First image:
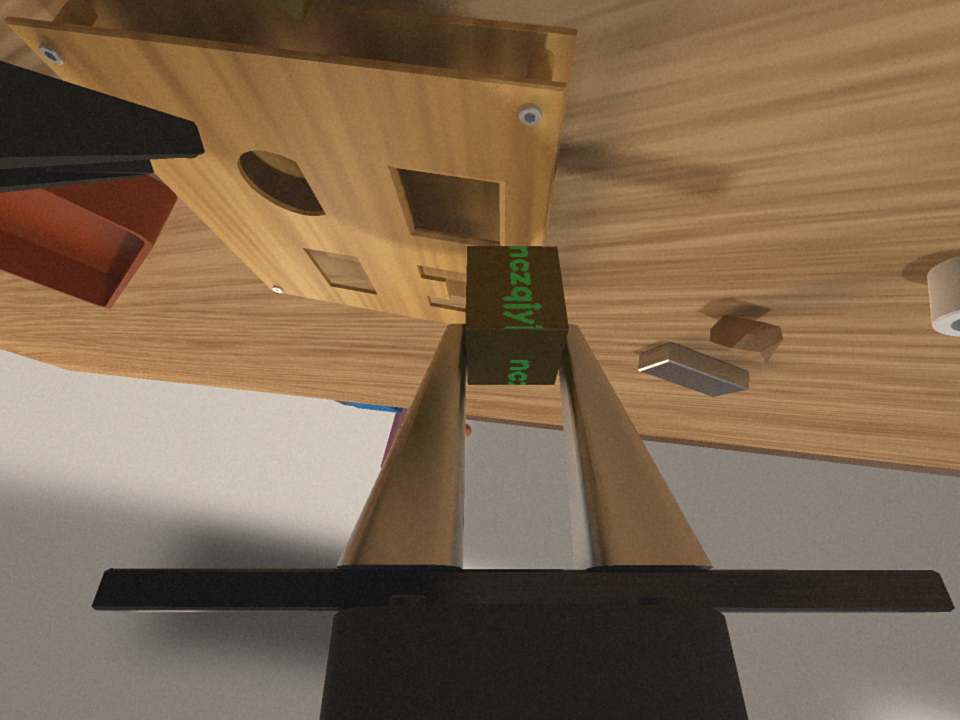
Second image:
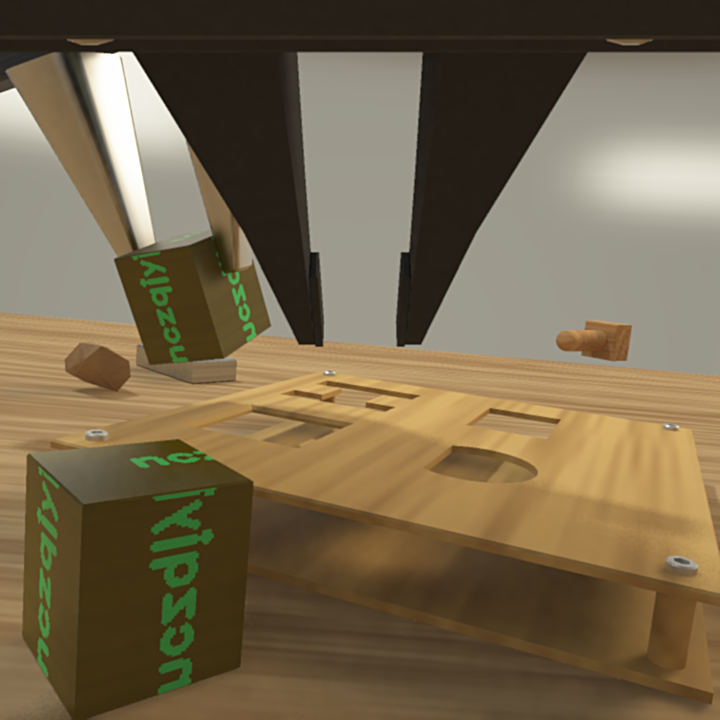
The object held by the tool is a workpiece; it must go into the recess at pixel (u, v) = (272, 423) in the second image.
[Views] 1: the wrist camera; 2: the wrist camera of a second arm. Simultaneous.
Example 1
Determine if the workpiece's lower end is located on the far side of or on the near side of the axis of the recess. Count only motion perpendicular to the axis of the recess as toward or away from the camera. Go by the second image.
far side

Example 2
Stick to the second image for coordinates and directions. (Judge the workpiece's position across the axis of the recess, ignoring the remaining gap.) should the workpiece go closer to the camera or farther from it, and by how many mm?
closer to the camera, 11 mm

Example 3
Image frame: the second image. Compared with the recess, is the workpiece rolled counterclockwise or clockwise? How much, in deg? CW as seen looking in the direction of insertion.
clockwise, 1°

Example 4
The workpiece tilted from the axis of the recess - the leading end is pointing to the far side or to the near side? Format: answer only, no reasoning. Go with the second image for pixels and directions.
far side

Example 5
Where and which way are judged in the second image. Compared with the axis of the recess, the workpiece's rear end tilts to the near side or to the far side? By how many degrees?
near side, 8°

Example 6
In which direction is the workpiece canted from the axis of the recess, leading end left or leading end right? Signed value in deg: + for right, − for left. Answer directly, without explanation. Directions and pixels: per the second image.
+19

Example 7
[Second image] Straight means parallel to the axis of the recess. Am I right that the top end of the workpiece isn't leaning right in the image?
Yes
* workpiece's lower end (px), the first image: [509, 278]
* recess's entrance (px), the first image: [451, 211]
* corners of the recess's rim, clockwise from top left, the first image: [395, 170], [498, 185], [499, 246], [414, 232]
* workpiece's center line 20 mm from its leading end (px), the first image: [512, 343]
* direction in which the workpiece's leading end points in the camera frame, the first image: [0.00, -0.81, 0.58]
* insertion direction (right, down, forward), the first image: [0.21, -0.93, 0.31]
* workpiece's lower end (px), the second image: [212, 345]
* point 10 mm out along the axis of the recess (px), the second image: [275, 378]
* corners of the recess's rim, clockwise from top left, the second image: [191, 424], [252, 406], [345, 423], [295, 445]
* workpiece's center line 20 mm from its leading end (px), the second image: [185, 259]
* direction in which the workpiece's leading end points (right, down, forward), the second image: [0.22, 0.92, 0.31]
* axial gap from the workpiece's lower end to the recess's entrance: 0.015 m
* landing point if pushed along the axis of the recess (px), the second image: [208, 409]
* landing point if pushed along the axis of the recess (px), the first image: [520, 227]
